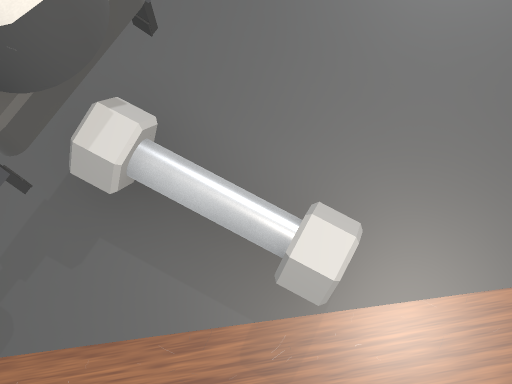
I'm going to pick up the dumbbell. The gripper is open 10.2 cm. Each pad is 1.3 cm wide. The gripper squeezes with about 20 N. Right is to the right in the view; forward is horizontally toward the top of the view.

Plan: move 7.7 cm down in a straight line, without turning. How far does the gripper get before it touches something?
About 5.5 cm
